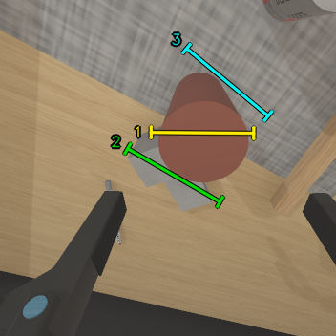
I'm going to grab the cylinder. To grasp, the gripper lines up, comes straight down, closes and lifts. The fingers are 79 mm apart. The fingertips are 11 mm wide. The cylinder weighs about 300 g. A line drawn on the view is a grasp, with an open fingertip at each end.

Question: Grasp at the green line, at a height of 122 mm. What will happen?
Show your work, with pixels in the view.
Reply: Open fingertips: (127, 148) and (220, 201)
Way in: clear.
Between the pads: nothing. They close 4 mm short of it.
Answer: The fingers miss it, and close on air.
